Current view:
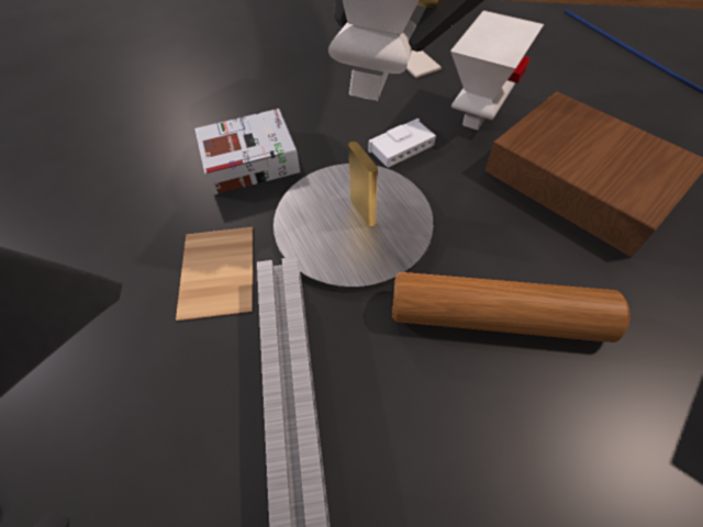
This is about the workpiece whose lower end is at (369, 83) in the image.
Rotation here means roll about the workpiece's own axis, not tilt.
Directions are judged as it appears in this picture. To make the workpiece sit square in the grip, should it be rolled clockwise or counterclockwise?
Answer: Clockwise
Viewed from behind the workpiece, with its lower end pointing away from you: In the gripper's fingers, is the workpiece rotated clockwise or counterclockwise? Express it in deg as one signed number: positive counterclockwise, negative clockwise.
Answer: +24
